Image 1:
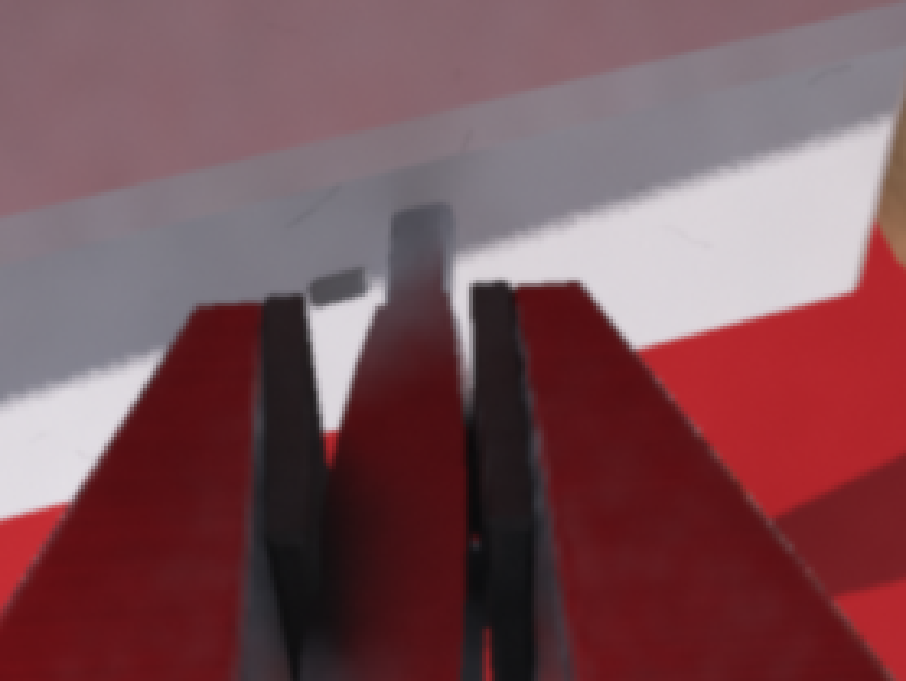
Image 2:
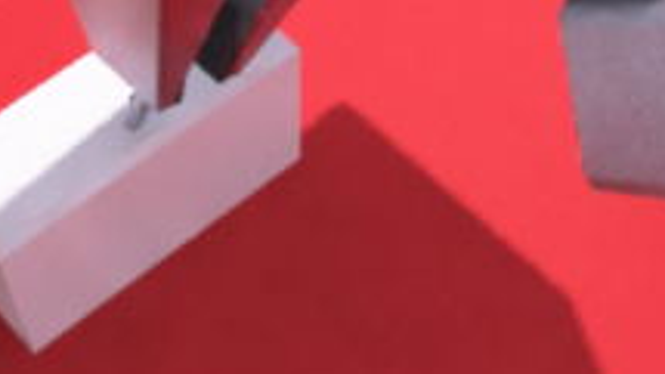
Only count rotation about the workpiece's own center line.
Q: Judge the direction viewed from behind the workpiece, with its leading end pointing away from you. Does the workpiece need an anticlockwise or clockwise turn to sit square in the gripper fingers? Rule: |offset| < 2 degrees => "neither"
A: Clockwise

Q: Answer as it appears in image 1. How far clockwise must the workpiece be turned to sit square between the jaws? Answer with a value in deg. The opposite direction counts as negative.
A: 12
